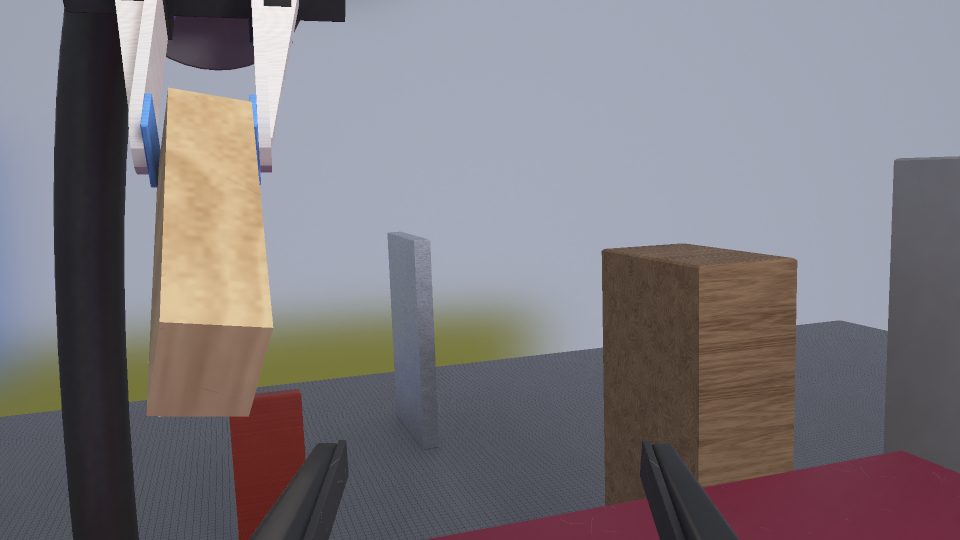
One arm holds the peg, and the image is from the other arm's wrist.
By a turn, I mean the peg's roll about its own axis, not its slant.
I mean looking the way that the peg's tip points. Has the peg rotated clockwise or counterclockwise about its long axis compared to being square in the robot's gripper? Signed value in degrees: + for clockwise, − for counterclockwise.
-12
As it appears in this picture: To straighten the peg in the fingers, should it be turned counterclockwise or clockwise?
counterclockwise
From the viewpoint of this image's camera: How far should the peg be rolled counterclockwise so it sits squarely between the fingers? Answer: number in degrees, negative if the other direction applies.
12
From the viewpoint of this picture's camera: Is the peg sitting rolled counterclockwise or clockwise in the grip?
clockwise
